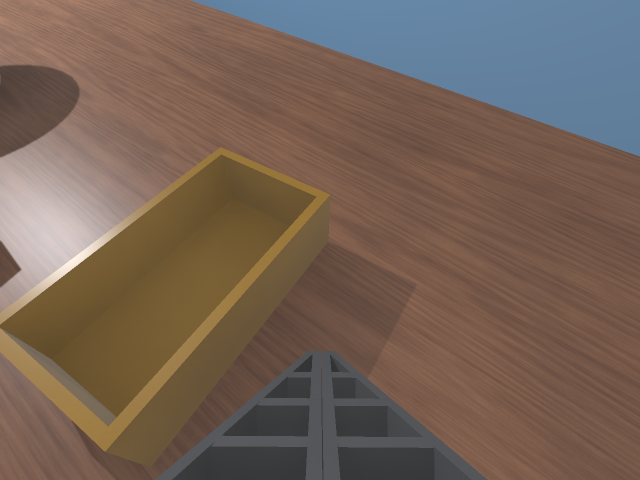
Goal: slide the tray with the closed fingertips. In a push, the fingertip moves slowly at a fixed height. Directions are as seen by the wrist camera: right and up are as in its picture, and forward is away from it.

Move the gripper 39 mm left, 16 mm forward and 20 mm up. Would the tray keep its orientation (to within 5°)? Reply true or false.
true

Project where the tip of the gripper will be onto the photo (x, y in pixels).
[218, 291]

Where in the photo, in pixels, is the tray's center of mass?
[195, 281]

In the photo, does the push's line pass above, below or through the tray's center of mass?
Through it

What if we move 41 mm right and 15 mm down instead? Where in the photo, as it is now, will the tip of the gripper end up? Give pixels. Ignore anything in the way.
[442, 402]
